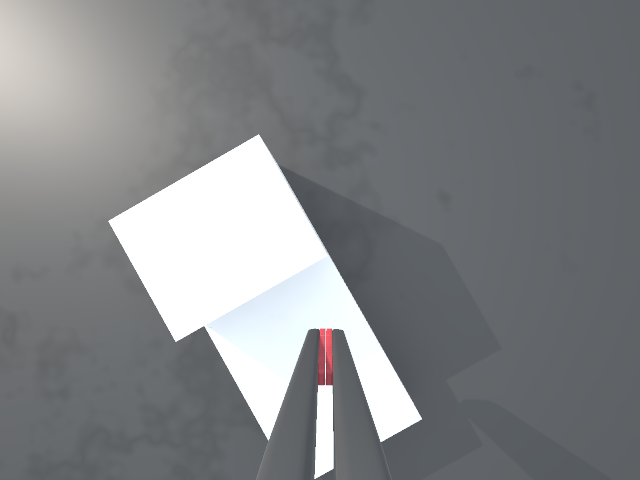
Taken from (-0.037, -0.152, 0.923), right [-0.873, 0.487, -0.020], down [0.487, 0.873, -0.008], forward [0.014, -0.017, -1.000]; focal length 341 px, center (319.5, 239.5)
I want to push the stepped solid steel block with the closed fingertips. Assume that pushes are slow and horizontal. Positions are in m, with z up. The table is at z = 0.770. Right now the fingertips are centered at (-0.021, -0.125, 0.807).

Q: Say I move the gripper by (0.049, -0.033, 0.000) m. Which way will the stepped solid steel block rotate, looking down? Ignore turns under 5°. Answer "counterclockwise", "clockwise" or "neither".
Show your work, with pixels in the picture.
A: The push goes from (325, 333) to (155, 319).
In the picture, it goes mostly left.
The center of mass is at (268, 292). Projected to the push's height, it's at (257, 300).
The push's line passes below the center of mass.
Pushing left, below the center of mass, turns it clockwise.
Answer: clockwise
